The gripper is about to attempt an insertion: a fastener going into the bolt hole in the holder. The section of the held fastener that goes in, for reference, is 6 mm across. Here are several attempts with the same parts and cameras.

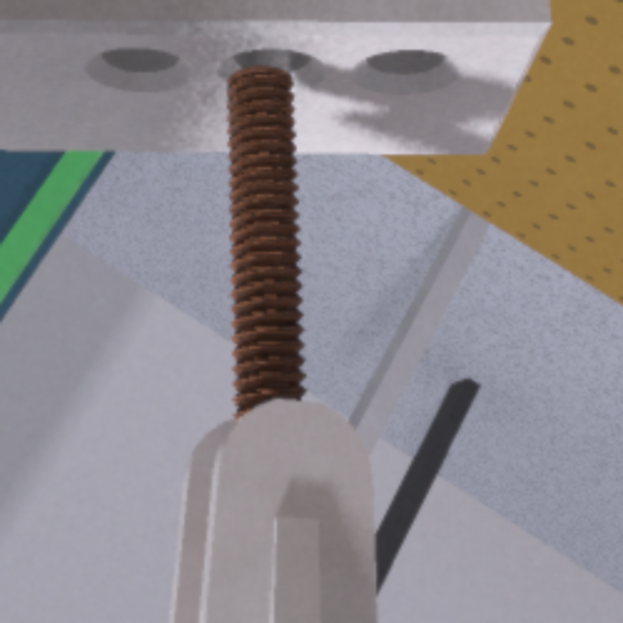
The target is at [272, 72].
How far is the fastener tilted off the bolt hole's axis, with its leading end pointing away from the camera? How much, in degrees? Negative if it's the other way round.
1

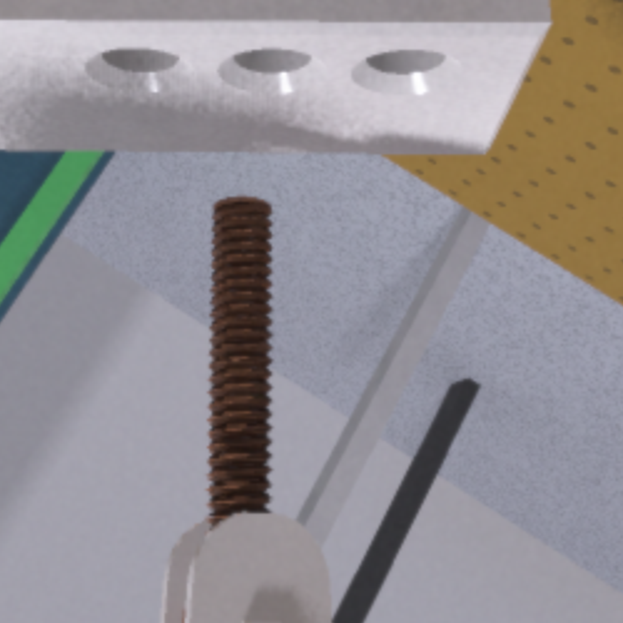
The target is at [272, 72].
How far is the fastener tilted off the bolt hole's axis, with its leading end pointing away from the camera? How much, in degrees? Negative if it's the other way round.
2

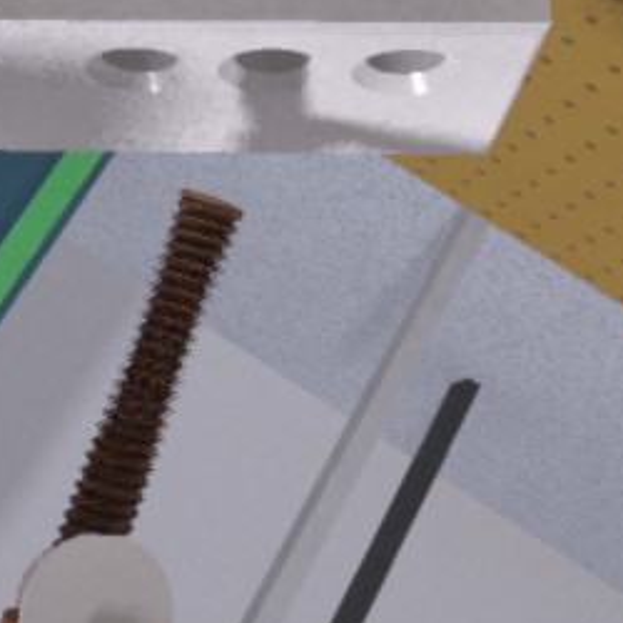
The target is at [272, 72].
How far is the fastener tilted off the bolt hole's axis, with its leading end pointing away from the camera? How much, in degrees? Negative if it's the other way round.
-10

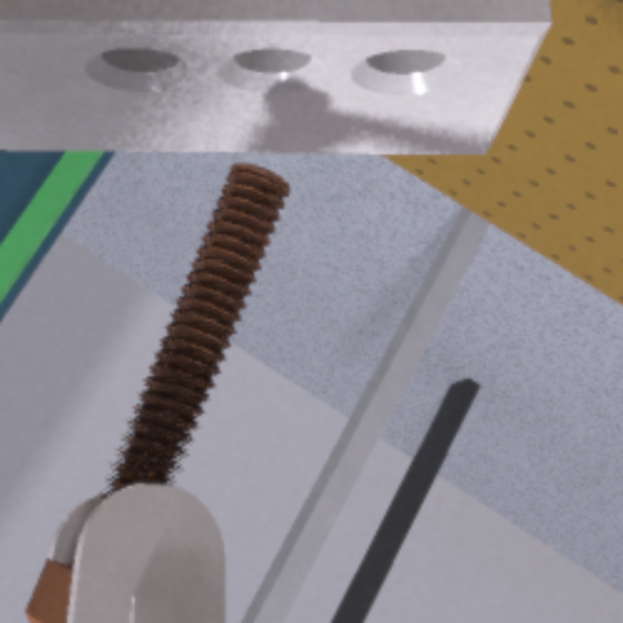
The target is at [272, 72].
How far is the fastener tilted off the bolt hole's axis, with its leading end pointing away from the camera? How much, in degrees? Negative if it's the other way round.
-1

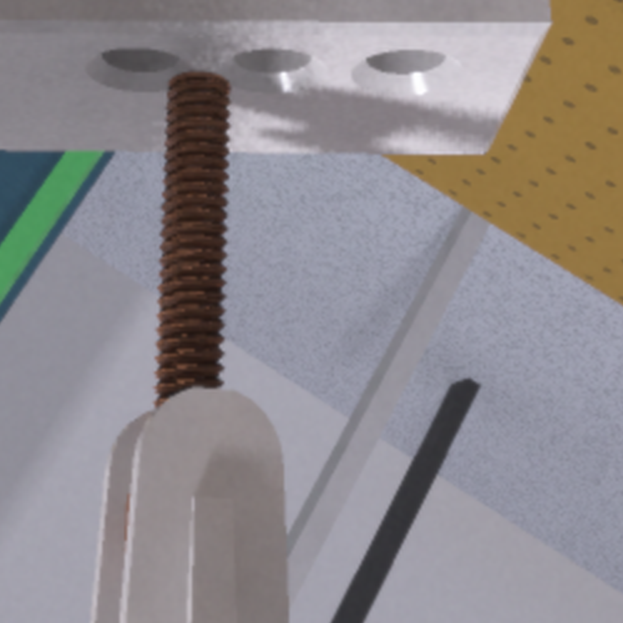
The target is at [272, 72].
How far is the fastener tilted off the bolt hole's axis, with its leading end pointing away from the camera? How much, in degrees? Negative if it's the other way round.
0

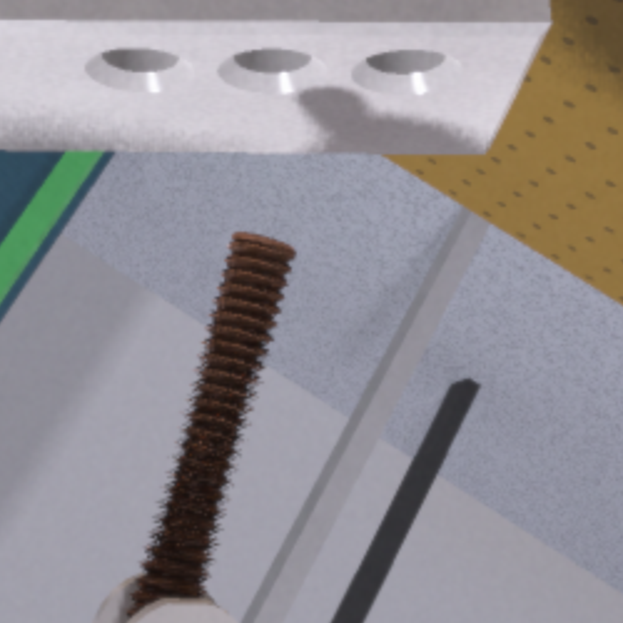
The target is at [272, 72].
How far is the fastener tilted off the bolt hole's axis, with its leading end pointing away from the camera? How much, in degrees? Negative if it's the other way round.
-5

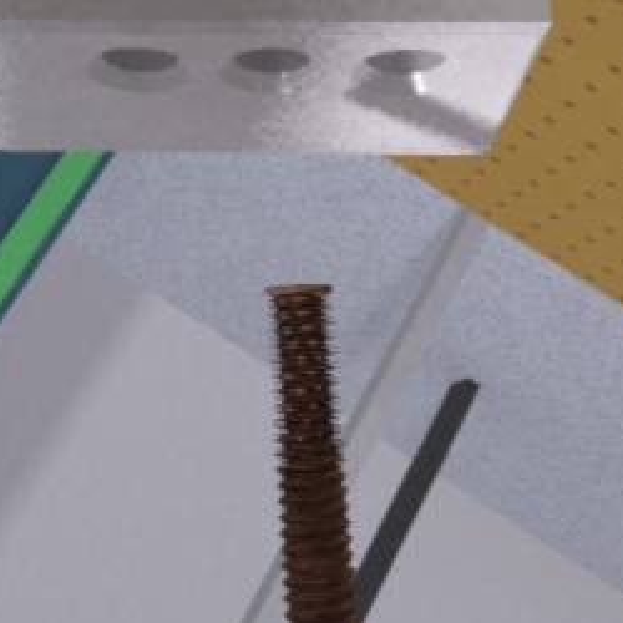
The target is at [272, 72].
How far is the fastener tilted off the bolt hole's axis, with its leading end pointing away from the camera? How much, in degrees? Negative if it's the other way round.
-11

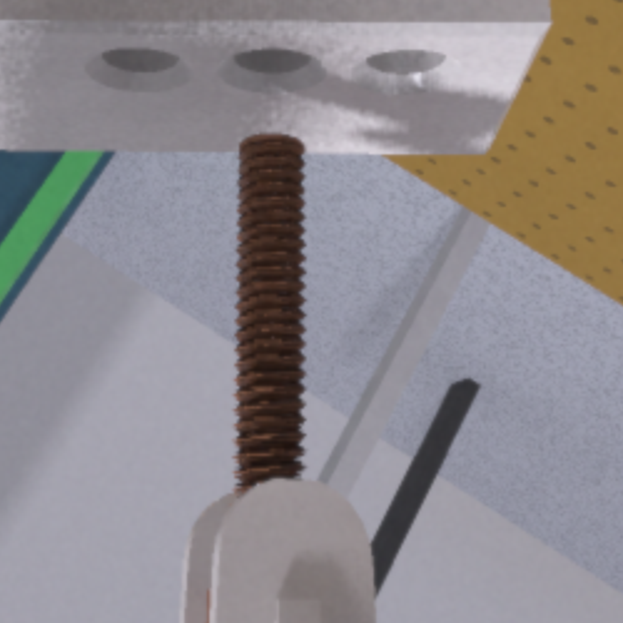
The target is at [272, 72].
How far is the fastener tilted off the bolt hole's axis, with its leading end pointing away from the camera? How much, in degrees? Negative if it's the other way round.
0
